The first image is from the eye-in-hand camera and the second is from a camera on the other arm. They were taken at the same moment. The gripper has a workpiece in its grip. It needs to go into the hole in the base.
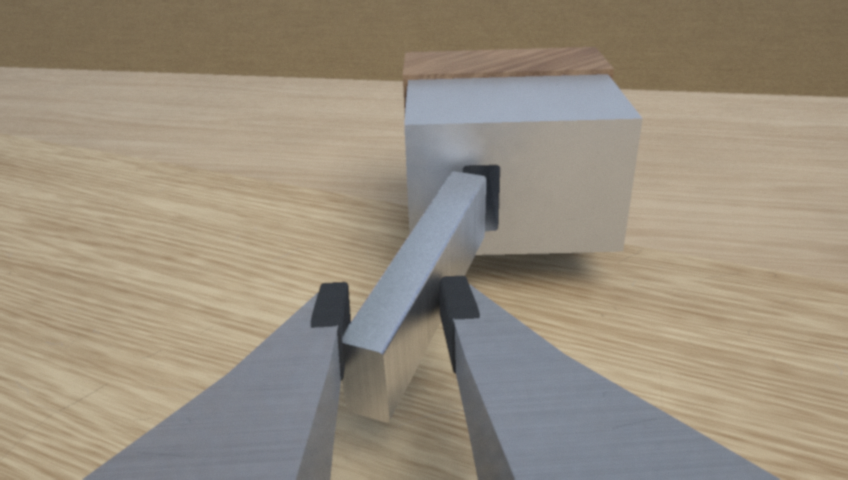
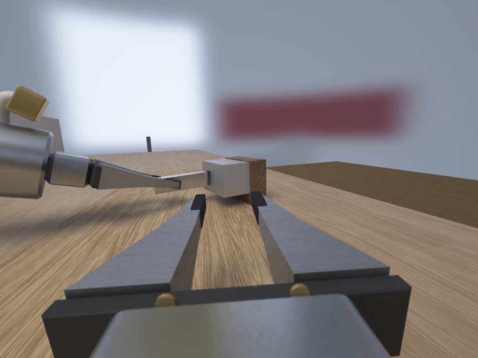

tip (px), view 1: (468, 205)
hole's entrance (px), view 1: (481, 199)
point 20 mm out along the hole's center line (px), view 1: (485, 232)
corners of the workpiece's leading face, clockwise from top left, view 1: (450, 170), (486, 176), (484, 239), (451, 232)
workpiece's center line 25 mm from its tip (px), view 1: (440, 253)
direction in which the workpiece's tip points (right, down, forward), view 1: [0.35, -0.56, 0.75]
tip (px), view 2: (205, 178)
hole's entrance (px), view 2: (209, 178)
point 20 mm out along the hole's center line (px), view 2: (196, 180)
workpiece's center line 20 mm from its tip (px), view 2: (192, 180)
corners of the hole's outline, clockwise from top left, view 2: (207, 170), (210, 171), (211, 186), (207, 185)
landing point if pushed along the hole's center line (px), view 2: (207, 178)
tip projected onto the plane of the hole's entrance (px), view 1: (467, 199)
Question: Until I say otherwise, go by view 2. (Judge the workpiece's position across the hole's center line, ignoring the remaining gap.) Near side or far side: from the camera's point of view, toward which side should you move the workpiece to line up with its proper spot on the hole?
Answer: Near side
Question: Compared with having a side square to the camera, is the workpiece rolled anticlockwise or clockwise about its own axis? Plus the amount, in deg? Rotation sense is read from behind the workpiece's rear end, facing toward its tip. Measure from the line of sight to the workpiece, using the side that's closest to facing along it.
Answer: Hard to tell from this view: somewhere between 31° clockwise and 1° anticlockwise. A closer look or another angle would help.
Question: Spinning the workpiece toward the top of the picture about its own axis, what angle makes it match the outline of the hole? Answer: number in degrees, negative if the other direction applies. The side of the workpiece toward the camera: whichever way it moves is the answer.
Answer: 1
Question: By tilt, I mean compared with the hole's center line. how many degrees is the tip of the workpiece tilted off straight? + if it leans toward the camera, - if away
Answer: +21°
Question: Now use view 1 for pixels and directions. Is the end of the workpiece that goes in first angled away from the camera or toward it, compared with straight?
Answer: toward
